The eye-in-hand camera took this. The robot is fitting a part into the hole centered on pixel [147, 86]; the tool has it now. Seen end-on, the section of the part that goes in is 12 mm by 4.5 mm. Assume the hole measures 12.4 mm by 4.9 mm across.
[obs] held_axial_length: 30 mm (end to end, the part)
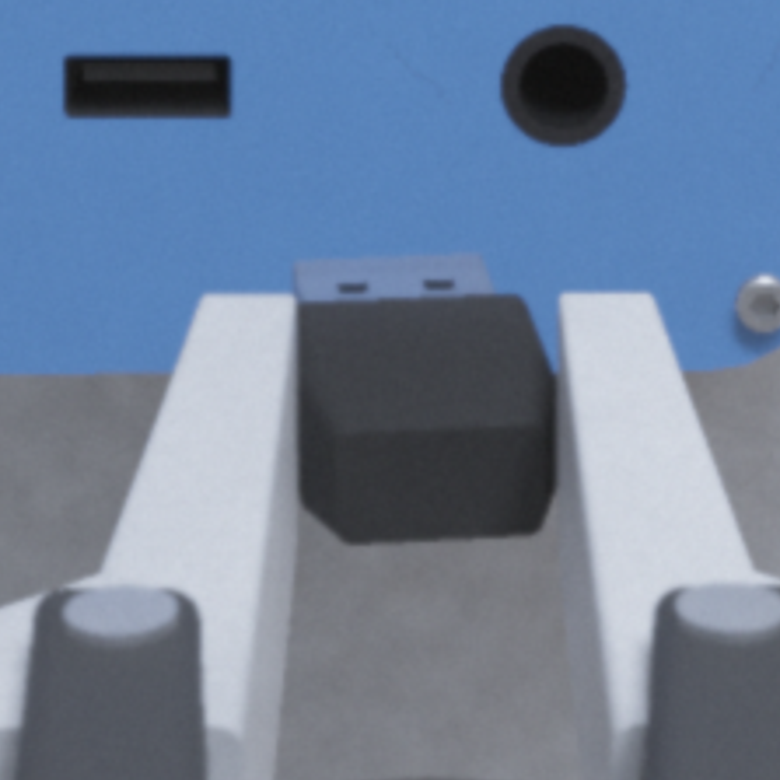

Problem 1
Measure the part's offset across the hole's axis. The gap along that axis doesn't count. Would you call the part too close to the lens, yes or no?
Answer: No
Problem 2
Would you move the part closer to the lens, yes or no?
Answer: Yes
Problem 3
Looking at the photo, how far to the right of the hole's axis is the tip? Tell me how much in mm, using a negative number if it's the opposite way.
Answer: 18.3
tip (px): [387, 289]
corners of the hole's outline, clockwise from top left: [62, 54], [232, 54], [232, 118], [63, 119]
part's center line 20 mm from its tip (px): [420, 410]
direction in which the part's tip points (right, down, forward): [-0.12, -0.17, 0.98]
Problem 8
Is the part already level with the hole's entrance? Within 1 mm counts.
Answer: no
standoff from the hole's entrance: 31.8 mm
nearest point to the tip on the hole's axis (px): [102, 228]
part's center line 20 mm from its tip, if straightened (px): [382, 410]
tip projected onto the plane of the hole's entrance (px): [393, 140]
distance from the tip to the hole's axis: 18.4 mm
